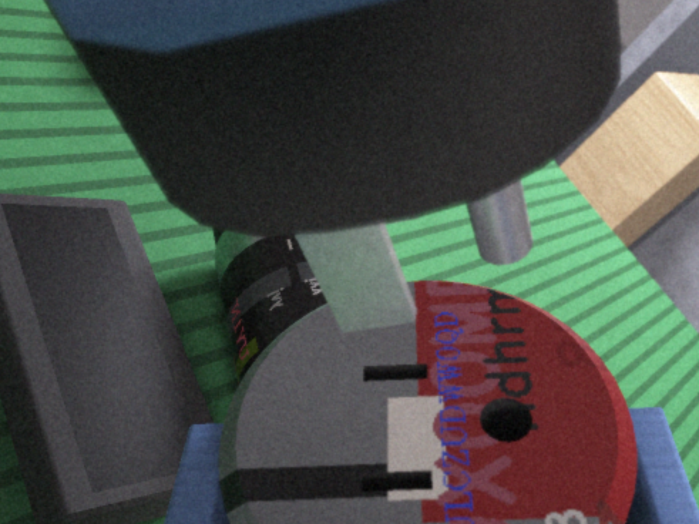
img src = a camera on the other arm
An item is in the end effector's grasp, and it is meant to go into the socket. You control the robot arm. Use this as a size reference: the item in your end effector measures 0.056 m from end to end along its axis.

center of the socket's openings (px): [447, 421]
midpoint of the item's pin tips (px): [440, 260]
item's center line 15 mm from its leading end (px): [395, 121]
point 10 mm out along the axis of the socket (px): [446, 359]
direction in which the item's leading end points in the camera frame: [0.24, 0.68, 0.69]
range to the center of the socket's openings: 7.9 cm
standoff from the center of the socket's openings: 17.6 mm
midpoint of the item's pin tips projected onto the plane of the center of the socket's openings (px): [441, 379]
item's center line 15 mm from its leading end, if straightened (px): [438, 116]
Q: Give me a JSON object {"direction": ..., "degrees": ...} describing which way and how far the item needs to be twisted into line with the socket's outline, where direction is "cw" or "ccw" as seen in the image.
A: {"direction": "ccw", "degrees": 2.5}
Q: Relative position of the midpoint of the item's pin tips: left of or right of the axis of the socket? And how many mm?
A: 0.5 mm left
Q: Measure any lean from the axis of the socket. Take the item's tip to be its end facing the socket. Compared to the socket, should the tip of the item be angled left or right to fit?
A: Left.
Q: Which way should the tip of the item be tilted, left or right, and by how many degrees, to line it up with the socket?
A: Left, 12.2 degrees
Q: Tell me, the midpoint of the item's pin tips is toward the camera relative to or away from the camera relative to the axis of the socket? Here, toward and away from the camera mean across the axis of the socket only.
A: away
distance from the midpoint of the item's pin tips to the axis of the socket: 5.2 mm
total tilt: 12.2 deg
